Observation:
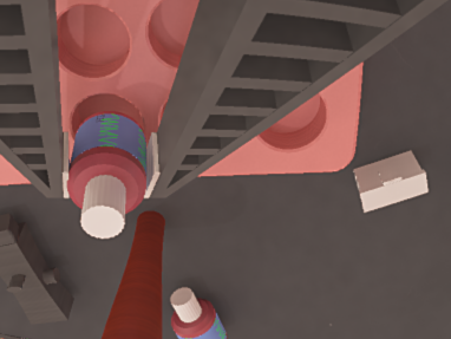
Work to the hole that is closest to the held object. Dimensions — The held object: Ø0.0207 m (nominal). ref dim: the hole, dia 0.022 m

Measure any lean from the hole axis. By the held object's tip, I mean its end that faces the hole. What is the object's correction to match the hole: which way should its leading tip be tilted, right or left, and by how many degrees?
Right, 5.7 degrees

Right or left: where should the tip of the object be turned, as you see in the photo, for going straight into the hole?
right

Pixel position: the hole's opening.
(107, 127)

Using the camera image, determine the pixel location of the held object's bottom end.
(111, 138)

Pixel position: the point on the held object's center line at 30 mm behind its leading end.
(104, 202)

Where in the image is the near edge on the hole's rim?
(116, 96)

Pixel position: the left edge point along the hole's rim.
(71, 117)

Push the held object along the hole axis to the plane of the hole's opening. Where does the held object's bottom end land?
(112, 132)
